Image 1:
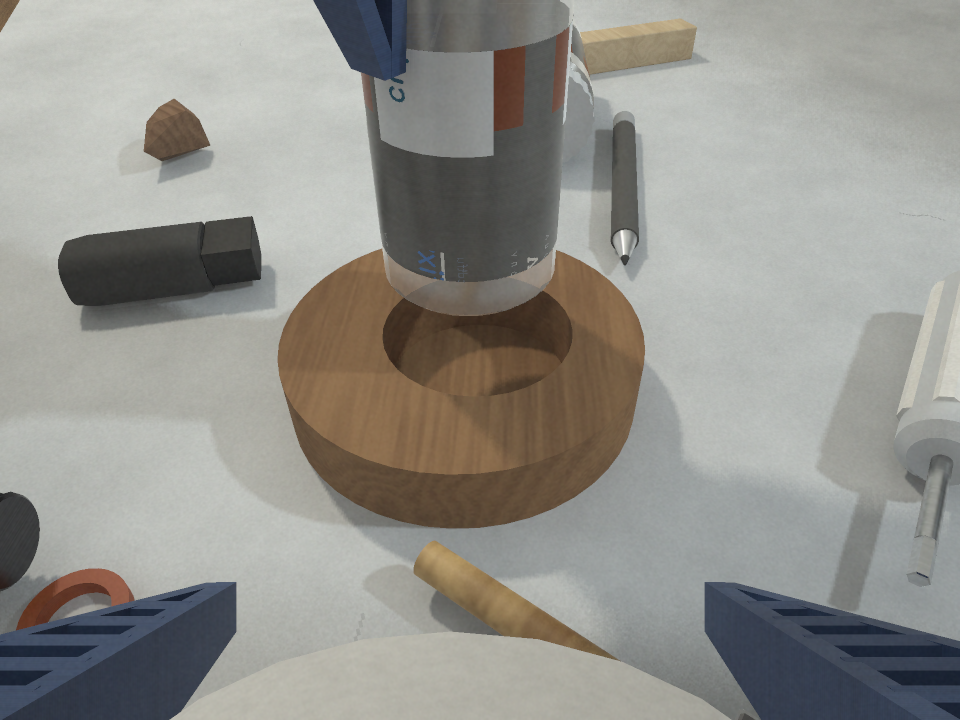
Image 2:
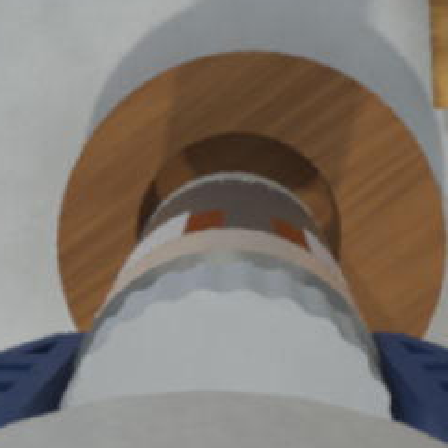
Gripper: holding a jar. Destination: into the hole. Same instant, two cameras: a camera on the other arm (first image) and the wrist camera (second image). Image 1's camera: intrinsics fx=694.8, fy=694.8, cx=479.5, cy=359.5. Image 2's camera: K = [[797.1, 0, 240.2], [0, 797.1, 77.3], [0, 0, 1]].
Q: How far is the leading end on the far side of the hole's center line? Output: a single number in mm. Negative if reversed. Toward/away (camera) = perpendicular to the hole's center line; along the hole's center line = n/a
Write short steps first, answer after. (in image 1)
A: Image 1: leading end at [470, 268], hole at [477, 329]
Image 2: leading end at [232, 265], hole at [238, 234]
Let g be the gap along the axis, d the offset away from image 1's camera, and s the offset to the right in image 1
s ≈ -1.5 mm
In image 1 it looks 15.0 mm out along the axis: 0.77 g + 0.64 d = 15.0
In image 2 it looks -1.2 mm across the axis (right is positive): -0.75 d - 0.66 s = -1.2
Solving: g = 17.1 mm, d = 2.9 mm
Final answer: 2.9
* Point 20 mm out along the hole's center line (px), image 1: [476, 265]
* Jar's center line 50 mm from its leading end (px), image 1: [464, 60]
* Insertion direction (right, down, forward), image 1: [0.01, 0.74, 0.67]
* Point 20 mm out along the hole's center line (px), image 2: [238, 255]
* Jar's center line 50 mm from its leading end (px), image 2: [230, 348]
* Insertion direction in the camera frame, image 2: [0.00, -0.03, 1.00]
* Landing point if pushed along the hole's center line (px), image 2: [233, 247]
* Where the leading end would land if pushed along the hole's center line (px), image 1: [471, 322]
